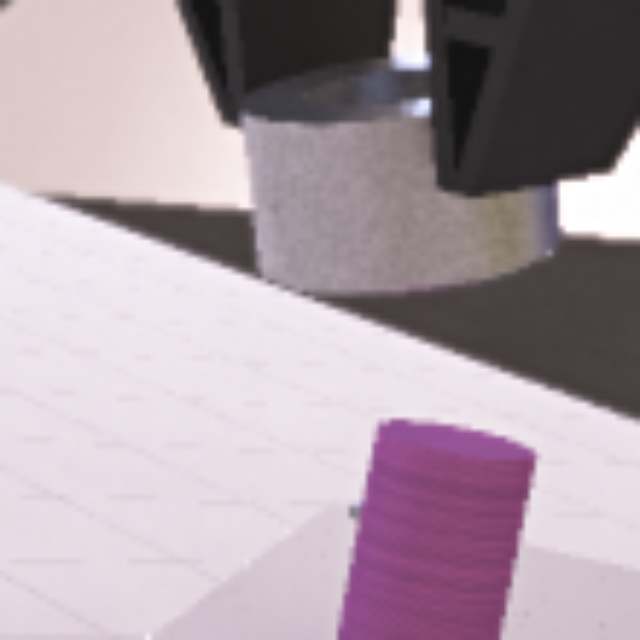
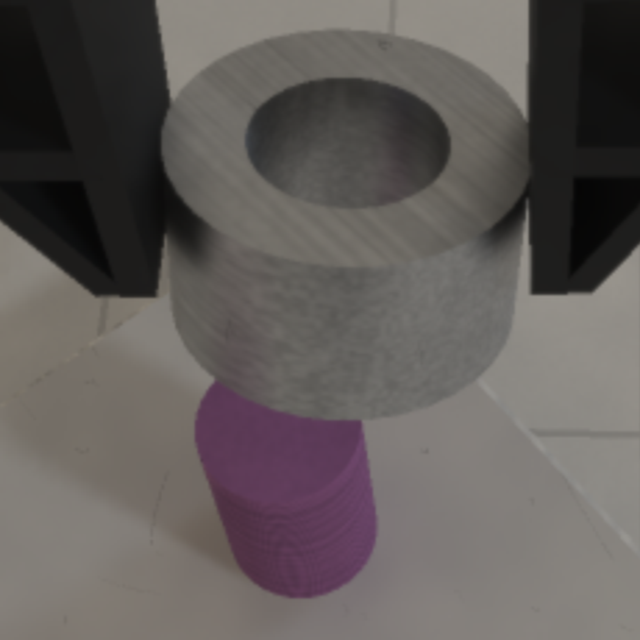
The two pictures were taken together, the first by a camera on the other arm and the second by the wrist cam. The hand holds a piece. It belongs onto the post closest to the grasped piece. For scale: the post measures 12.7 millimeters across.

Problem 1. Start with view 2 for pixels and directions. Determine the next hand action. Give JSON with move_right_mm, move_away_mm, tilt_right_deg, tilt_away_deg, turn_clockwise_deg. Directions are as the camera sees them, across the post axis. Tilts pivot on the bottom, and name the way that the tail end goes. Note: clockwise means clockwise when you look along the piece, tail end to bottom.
{"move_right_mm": -6.5, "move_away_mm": -1.9, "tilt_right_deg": -8, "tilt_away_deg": -16, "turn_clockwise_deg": 0}
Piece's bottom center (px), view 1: (410, 253)
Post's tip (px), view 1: (456, 440)
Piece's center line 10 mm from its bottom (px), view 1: (396, 134)
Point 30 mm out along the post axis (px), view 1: (528, 74)
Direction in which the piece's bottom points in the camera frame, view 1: [0.18, 0.95, 0.24]
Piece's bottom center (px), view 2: (343, 297)
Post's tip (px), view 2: (277, 425)
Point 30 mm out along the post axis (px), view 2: (226, 217)
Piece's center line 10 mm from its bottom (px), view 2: (347, 188)
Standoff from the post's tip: 14.0 mm
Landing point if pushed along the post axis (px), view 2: (357, 387)
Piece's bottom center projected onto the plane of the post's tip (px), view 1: (378, 420)
